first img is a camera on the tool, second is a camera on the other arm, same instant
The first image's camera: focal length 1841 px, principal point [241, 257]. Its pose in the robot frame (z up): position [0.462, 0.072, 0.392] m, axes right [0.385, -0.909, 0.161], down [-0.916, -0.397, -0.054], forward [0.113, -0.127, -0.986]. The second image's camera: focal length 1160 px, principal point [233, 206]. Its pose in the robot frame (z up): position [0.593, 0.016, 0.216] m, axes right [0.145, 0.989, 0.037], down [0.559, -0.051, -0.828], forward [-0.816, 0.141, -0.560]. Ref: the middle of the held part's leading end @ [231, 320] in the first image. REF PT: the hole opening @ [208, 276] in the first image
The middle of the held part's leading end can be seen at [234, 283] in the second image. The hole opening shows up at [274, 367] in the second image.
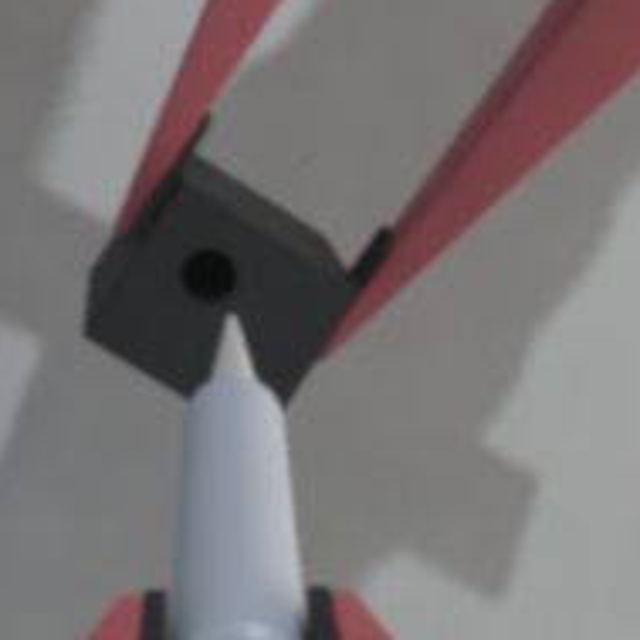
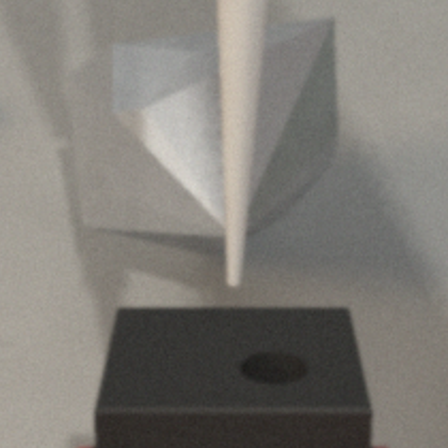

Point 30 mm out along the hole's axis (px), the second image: [277, 132]
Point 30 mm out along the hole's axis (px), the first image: [218, 317]
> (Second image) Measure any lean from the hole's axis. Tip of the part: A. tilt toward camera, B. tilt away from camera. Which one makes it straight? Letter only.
B
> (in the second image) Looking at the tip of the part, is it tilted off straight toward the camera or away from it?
Toward
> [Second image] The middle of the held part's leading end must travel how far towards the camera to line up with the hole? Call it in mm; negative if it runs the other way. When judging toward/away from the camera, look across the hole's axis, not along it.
+2.2
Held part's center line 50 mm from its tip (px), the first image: [233, 419]
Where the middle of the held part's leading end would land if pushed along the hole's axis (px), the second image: [234, 358]
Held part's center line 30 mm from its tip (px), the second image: [241, 36]
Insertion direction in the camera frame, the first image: [-0.06, -0.17, 0.98]
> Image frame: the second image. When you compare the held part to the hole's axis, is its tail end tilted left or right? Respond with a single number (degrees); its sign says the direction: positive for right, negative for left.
+2
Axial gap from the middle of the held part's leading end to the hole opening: 10.2 mm
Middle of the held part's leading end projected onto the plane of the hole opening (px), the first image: [227, 306]
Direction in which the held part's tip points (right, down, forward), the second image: [-0.03, 0.96, 0.29]
